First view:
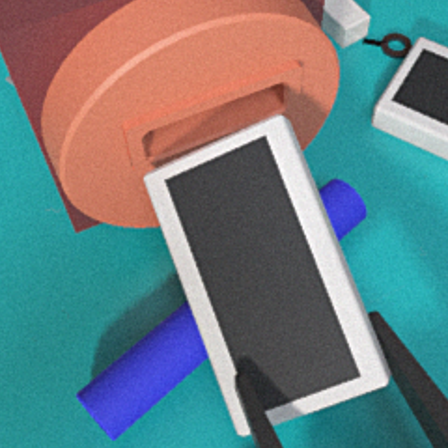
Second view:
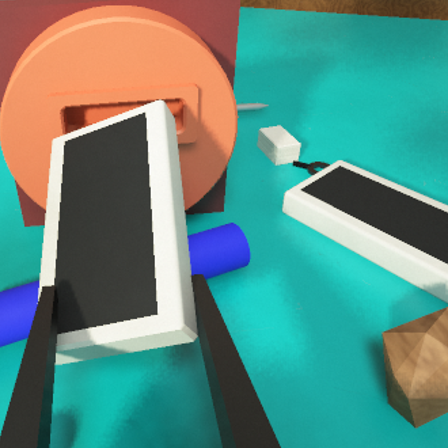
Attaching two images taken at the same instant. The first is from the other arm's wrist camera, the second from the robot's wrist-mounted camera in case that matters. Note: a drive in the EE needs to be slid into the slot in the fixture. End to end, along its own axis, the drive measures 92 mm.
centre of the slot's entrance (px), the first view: [217, 122]
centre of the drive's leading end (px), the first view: [215, 146]
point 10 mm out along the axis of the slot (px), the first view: [230, 143]
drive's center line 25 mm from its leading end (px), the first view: [241, 215]
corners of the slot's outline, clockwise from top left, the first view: [144, 135], [286, 82], [284, 110], [149, 161]
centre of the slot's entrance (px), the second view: [124, 120]
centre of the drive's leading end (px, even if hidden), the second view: [112, 128]
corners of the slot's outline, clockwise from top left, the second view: [62, 108], [184, 99], [183, 131], [66, 140]
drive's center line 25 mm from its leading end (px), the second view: [112, 176]
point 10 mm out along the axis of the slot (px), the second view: [125, 131]
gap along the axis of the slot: 10.2 mm
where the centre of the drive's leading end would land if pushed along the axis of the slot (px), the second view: [111, 118]
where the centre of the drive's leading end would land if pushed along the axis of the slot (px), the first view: [203, 124]
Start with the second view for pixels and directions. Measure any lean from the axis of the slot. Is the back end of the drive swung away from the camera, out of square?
Yes
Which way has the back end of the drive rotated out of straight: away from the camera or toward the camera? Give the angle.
Away from the camera, 20°
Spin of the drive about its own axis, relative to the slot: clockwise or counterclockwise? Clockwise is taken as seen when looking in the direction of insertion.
counterclockwise
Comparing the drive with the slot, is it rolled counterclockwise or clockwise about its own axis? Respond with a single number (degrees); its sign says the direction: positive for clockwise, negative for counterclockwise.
-25
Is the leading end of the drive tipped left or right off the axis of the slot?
right
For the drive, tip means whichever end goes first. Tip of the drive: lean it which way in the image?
Left
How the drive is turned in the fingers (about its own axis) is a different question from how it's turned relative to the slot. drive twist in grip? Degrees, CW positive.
-25°
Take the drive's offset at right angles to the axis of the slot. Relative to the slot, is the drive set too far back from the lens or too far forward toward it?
Too far forward toward the lens, 1.7 mm.
